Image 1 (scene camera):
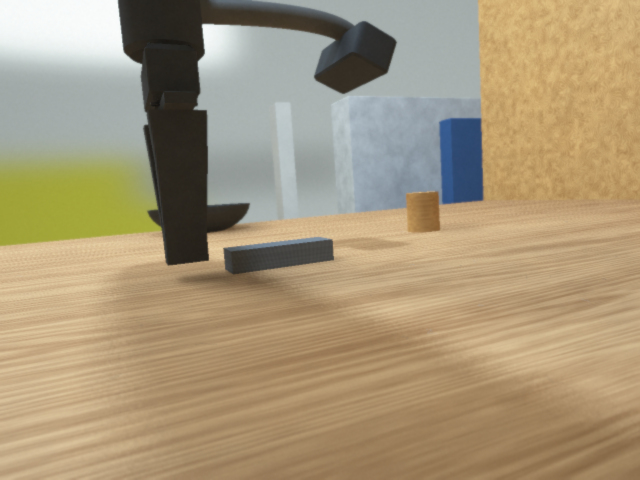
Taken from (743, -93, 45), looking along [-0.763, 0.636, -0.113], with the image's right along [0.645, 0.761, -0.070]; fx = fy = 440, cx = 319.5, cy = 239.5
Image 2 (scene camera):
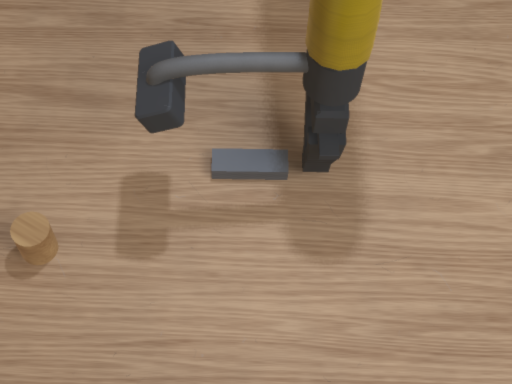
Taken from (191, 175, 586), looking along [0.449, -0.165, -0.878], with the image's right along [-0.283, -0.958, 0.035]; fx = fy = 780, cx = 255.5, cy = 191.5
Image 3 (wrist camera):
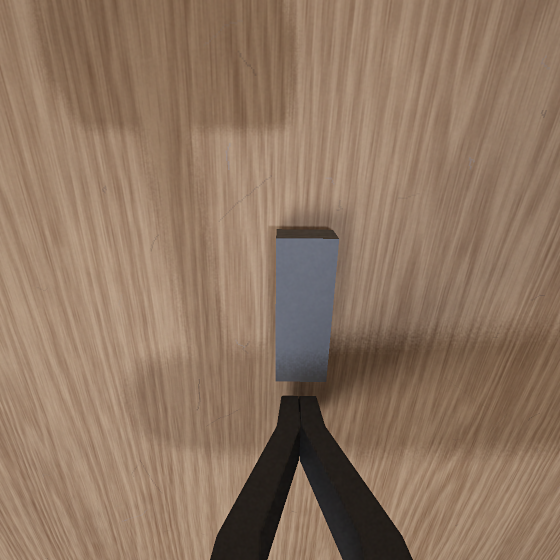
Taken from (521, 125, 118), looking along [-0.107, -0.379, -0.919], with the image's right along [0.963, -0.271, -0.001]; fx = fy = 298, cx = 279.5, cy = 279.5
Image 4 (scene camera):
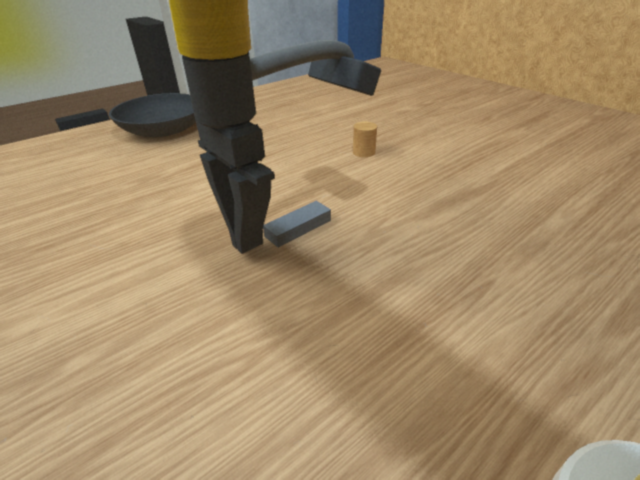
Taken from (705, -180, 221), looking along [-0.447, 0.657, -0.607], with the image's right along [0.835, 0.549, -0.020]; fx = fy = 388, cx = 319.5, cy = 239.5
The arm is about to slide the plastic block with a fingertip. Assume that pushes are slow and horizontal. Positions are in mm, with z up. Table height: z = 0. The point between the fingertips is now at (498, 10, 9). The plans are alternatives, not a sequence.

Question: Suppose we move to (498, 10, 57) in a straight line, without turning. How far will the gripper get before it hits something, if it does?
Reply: All the way

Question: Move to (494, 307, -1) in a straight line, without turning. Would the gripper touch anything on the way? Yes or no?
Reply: Yes

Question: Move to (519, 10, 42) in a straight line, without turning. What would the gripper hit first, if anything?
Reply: Nothing
